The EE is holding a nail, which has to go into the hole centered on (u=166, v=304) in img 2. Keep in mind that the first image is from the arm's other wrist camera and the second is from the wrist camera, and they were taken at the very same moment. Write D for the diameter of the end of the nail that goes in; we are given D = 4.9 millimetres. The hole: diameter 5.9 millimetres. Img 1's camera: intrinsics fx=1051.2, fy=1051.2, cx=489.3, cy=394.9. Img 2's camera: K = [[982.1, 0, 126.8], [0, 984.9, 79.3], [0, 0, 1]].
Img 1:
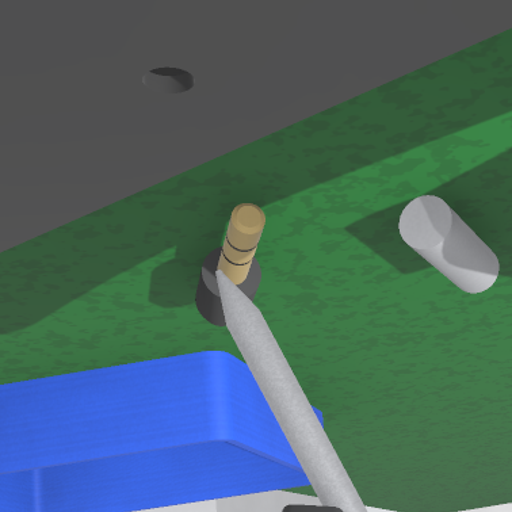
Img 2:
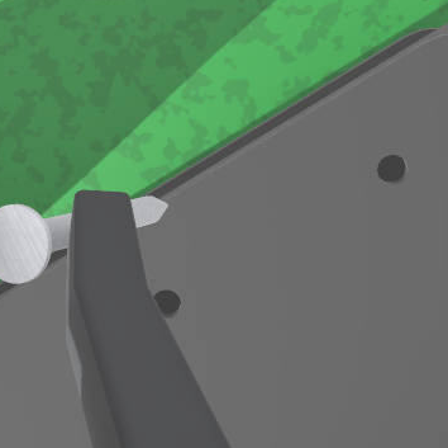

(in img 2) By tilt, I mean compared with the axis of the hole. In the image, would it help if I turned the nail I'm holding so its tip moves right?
No
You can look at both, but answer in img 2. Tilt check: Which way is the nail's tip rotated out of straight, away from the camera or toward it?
The tip is rotated 4.3° away from the camera.
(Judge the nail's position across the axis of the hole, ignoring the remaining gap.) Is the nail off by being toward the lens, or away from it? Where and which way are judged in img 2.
Toward the lens, 23.8 mm.
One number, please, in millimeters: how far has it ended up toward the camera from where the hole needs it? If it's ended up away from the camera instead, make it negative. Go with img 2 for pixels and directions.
+23.8 mm
